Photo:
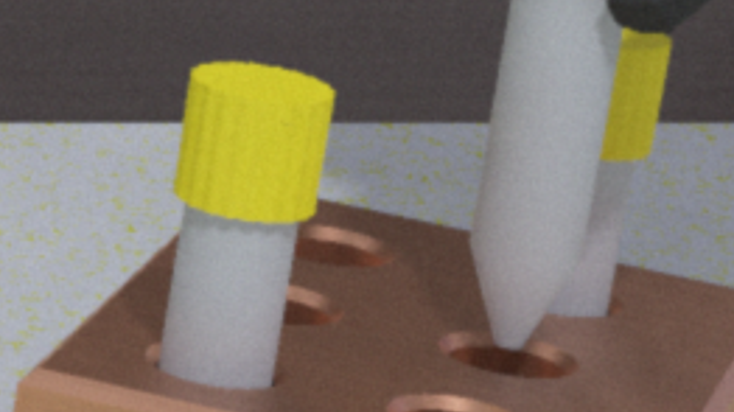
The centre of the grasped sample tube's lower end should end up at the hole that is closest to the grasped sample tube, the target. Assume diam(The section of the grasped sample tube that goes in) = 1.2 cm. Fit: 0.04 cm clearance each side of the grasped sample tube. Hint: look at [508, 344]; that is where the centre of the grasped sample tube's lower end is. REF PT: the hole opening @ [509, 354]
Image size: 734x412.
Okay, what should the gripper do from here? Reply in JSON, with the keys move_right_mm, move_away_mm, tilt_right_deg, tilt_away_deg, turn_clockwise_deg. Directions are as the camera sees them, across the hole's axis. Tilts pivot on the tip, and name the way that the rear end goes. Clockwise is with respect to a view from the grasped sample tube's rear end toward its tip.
{"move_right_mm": 0.3, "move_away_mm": -0.2, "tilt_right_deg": 0, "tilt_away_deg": 0, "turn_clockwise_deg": 0}
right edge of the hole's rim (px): [568, 365]
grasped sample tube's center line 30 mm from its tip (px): [555, 81]
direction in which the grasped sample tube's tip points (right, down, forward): [-0.10, 0.95, 0.30]
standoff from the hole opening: 1.1 mm
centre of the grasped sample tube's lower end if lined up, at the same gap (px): [510, 345]
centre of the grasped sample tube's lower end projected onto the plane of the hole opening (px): [506, 353]
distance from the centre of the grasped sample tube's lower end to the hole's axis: 0.3 mm
